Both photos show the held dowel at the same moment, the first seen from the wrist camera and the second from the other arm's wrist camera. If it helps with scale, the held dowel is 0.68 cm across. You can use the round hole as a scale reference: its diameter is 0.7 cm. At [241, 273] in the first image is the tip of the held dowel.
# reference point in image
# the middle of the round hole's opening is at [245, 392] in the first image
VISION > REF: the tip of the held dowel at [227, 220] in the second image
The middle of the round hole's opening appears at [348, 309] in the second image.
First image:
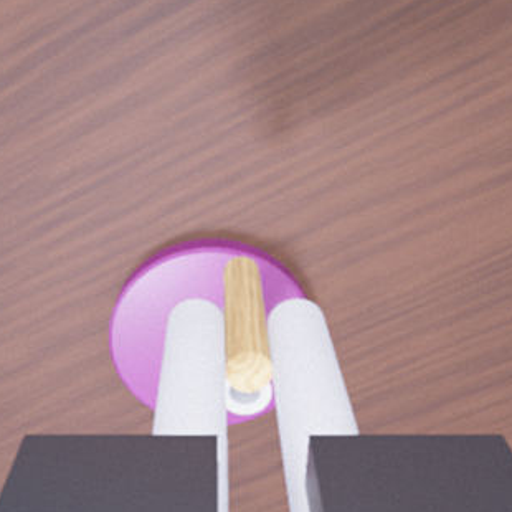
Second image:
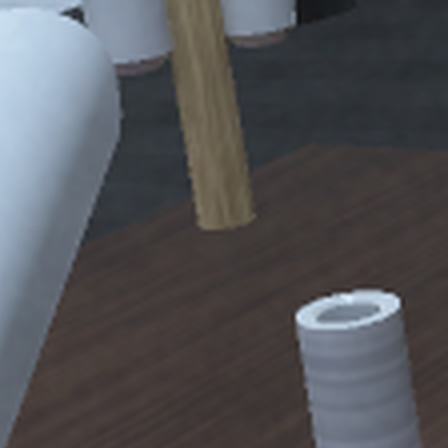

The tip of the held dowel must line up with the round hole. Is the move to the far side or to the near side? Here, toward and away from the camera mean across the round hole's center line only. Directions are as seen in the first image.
Far side
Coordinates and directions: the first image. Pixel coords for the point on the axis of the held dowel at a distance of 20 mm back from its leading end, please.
[245, 324]
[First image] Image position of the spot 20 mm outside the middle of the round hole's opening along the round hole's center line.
[249, 454]
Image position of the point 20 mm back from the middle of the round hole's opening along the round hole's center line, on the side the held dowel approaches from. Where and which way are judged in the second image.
[320, 131]
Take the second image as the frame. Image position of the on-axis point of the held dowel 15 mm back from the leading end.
[207, 100]
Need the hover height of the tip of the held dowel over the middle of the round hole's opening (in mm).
4.2
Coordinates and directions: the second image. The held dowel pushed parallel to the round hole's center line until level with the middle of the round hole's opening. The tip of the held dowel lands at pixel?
[232, 253]
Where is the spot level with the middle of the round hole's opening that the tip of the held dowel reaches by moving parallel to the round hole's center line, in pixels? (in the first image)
[240, 264]
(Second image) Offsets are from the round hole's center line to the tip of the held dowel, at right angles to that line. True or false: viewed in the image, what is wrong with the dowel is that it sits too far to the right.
False
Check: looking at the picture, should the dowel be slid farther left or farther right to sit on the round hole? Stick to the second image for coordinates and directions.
Farther right
